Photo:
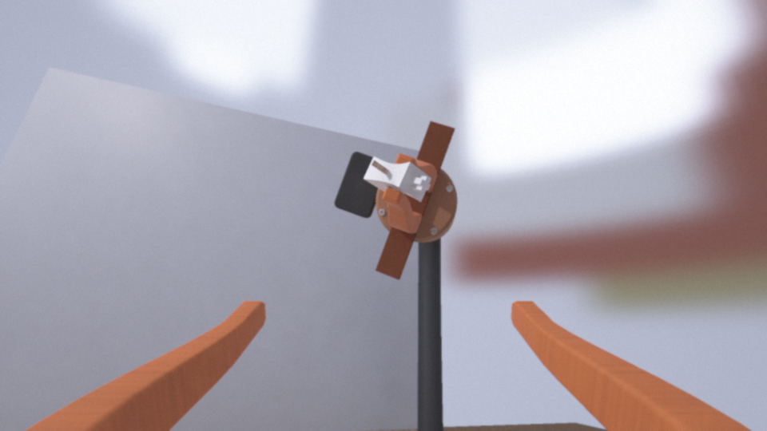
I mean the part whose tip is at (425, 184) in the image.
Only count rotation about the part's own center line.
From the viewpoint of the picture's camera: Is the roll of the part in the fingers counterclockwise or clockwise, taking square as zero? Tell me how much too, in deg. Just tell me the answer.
6° clockwise
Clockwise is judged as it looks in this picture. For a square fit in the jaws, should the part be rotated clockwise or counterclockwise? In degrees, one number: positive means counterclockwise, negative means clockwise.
6
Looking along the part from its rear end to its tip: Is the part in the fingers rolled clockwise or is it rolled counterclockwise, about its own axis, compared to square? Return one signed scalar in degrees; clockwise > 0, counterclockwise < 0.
-6
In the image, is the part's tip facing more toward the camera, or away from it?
toward
